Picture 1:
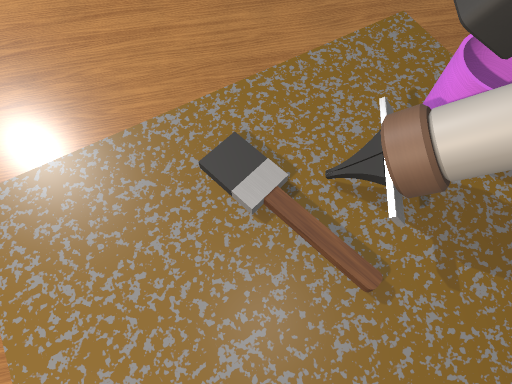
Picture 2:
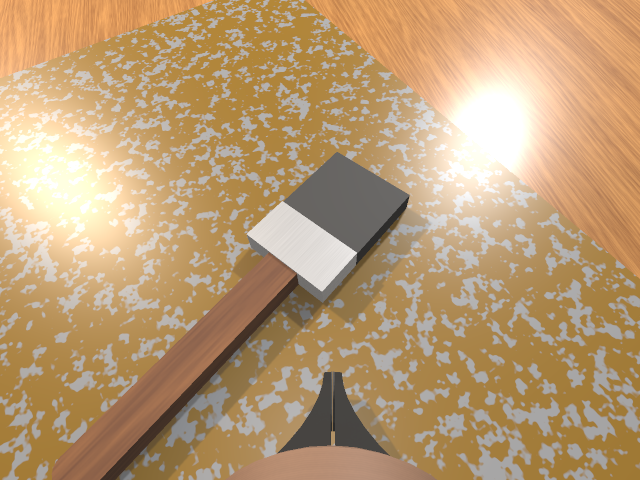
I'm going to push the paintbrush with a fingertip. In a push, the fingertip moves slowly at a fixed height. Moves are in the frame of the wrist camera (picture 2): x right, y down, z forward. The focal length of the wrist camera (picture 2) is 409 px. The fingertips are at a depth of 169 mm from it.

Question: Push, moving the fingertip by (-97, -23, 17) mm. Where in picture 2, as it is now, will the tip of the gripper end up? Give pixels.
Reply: (117, 313)

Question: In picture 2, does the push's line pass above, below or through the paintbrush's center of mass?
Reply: Below it

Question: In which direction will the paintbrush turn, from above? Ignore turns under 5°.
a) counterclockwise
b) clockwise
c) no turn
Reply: b
